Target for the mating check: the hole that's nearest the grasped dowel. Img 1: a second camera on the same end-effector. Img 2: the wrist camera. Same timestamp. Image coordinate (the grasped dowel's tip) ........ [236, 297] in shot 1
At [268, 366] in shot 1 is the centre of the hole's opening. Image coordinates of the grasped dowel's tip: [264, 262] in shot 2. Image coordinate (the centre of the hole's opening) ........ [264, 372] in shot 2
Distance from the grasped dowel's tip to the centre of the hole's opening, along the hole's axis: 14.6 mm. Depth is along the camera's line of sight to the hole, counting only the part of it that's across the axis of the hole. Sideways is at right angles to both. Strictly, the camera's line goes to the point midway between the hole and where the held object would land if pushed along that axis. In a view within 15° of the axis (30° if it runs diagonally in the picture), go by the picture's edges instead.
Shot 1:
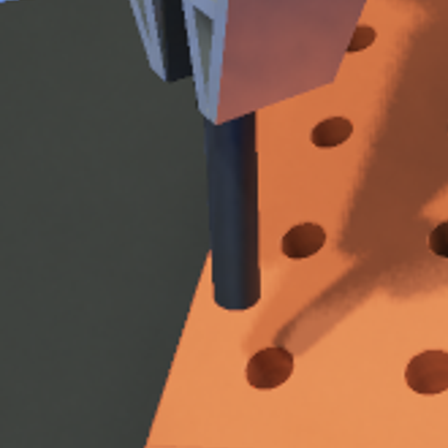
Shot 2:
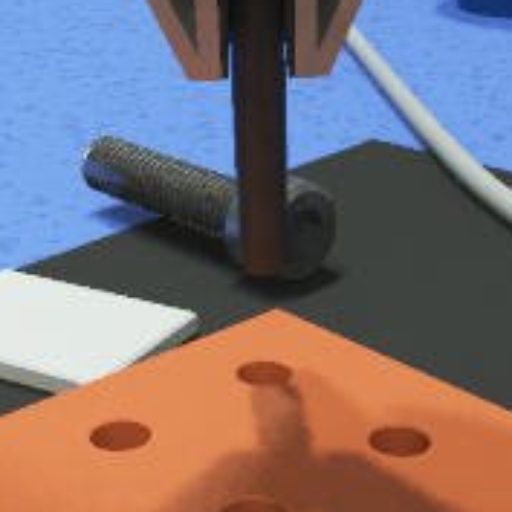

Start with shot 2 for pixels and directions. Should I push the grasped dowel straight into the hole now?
No. Swing the grasped dowel's top 19° away from the viewer, pivoting on its bottom. Then push it straight in.
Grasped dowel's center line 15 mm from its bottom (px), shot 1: [233, 202]
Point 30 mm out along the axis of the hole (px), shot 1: [193, 218]
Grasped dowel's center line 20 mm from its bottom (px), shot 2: [259, 124]
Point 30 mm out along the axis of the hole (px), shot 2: [263, 136]
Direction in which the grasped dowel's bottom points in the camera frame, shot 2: [0.03, 0.83, 0.56]
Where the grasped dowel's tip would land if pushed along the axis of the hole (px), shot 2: [264, 373]
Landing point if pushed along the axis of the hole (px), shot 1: [271, 365]
